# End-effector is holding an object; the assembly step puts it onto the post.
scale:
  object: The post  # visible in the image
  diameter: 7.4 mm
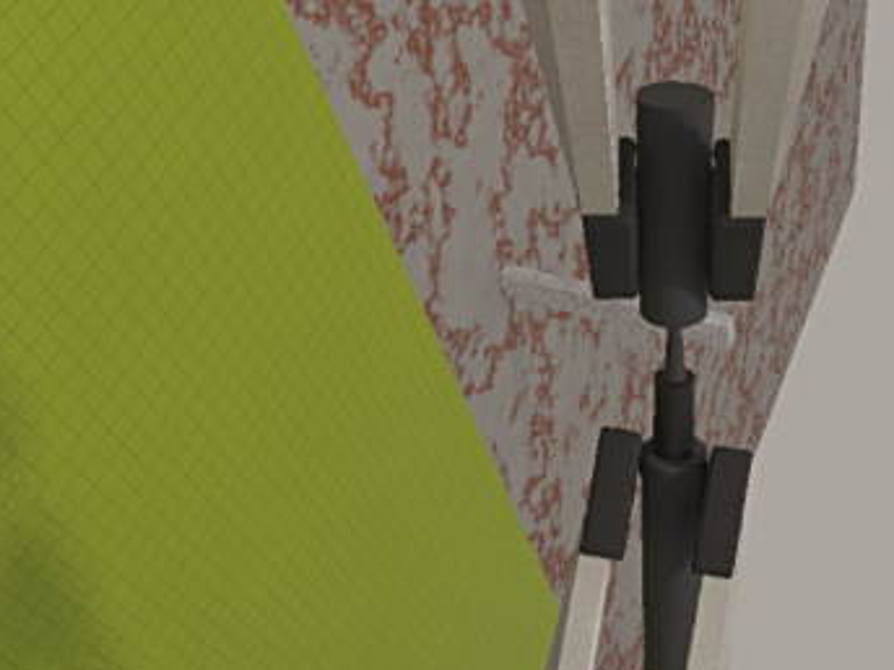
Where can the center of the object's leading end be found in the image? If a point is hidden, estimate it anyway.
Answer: [673, 312]

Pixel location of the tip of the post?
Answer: [674, 323]

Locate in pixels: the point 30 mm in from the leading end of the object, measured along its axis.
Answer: [674, 117]

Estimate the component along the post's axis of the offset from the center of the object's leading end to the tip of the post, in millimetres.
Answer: 1.8 mm

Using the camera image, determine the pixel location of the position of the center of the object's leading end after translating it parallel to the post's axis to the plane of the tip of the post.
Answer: [673, 322]

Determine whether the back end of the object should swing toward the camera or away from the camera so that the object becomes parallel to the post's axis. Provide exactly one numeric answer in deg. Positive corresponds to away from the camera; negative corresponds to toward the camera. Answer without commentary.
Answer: 0

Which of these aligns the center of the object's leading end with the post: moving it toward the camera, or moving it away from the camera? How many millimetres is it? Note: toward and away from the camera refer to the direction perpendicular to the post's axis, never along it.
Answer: toward, 0.2 mm
